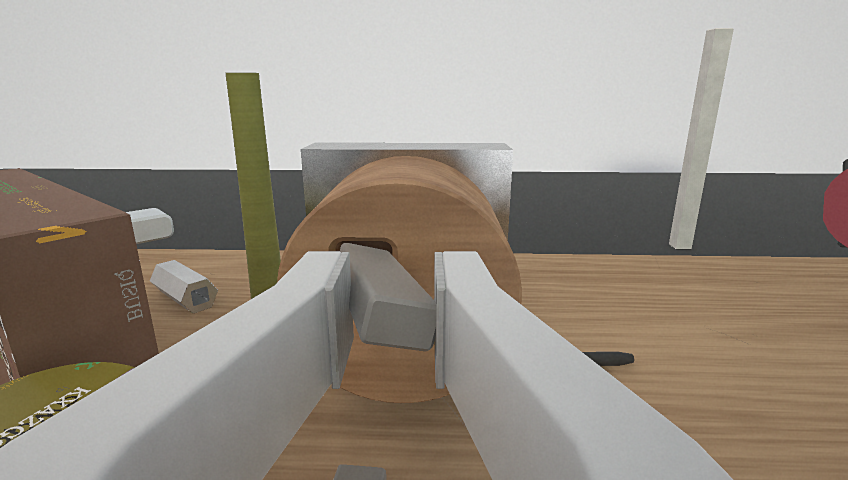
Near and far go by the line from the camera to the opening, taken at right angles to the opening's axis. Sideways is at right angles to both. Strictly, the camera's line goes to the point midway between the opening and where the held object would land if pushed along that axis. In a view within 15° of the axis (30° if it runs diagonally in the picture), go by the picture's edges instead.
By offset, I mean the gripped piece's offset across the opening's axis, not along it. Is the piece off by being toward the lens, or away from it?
Toward the lens, 1.0 mm.
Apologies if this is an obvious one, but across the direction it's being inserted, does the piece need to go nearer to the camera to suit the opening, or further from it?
further
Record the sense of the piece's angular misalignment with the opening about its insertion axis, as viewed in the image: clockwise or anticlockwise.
clockwise
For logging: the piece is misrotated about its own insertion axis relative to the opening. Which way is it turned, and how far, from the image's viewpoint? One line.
clockwise 16 degrees
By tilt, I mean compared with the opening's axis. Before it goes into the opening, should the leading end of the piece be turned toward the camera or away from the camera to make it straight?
toward
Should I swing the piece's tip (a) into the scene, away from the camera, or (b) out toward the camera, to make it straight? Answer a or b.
b
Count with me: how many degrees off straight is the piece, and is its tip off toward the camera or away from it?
13 degrees, away from the camera.
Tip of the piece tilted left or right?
Left
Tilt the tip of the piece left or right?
Right
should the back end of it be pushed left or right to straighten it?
left
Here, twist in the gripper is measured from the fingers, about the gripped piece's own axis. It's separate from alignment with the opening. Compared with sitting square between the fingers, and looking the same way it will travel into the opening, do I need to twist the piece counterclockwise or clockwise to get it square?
counterclockwise
